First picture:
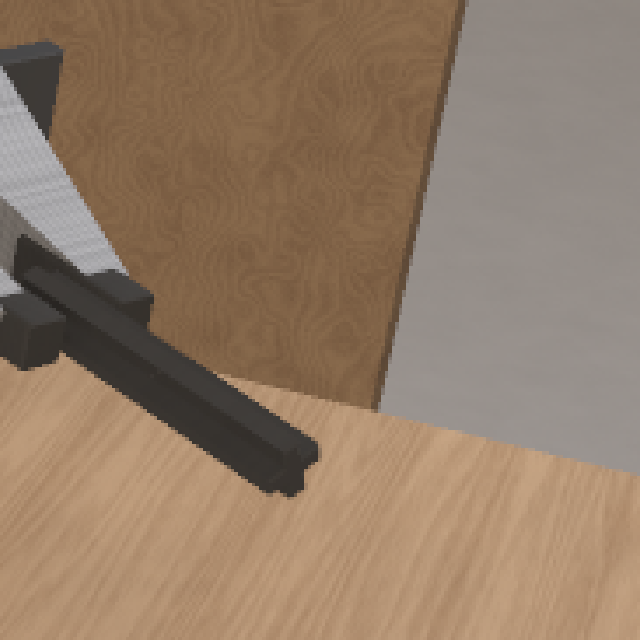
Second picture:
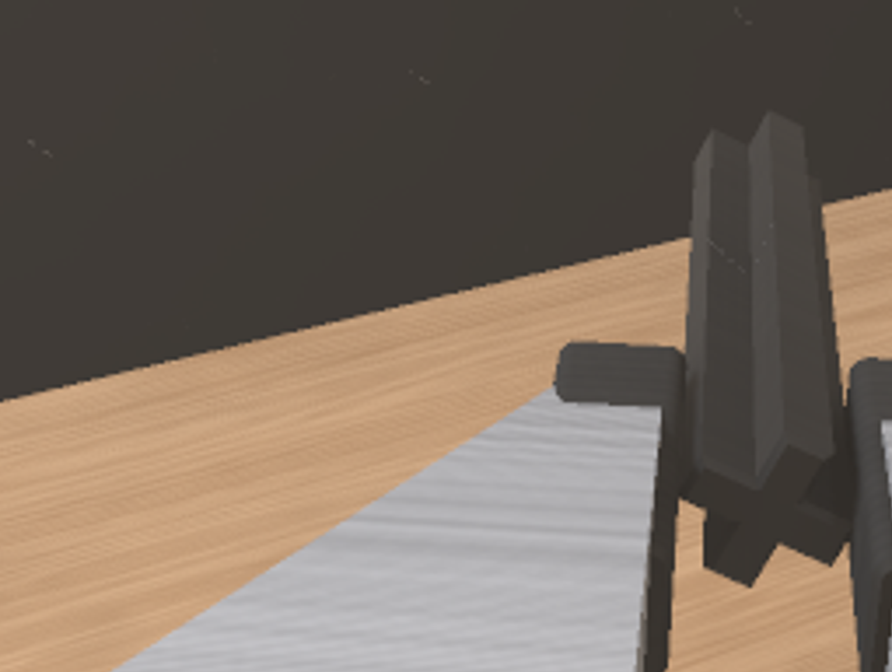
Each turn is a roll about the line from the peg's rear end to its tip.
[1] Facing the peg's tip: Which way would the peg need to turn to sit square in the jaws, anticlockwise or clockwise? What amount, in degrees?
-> 24° clockwise
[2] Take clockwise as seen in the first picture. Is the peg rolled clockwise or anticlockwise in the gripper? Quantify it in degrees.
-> 24° anticlockwise
